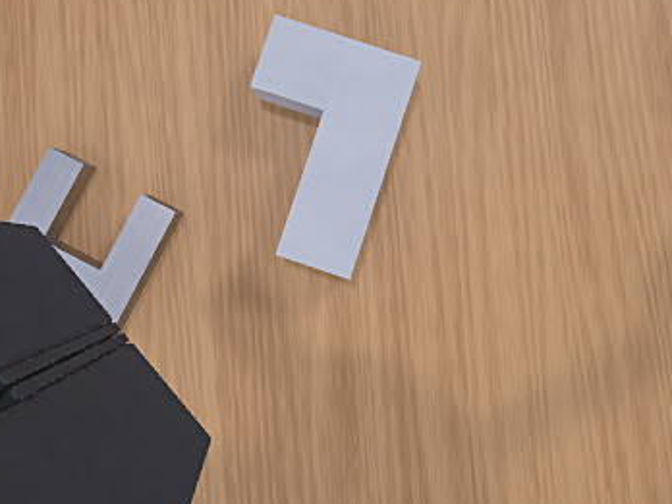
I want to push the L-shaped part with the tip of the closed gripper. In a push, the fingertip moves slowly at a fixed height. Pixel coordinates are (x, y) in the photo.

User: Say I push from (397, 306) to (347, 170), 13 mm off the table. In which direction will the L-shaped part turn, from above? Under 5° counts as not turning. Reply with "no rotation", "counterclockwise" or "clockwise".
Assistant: clockwise
